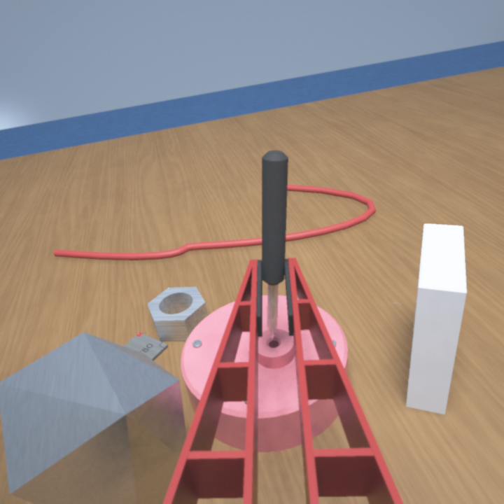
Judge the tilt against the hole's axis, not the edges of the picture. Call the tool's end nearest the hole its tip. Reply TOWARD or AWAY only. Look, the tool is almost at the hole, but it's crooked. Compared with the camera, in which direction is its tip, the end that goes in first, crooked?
TOWARD
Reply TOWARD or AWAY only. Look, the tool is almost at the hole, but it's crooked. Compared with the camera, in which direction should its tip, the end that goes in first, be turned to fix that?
AWAY
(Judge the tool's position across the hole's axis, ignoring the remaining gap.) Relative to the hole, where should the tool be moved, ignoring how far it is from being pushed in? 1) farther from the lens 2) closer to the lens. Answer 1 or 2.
1
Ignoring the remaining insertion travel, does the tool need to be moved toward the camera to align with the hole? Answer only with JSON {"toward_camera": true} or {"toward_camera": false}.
{"toward_camera": false}
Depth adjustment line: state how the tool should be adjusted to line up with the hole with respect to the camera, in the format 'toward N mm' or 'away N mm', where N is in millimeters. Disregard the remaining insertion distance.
away 7 mm
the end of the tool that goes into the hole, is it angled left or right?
left
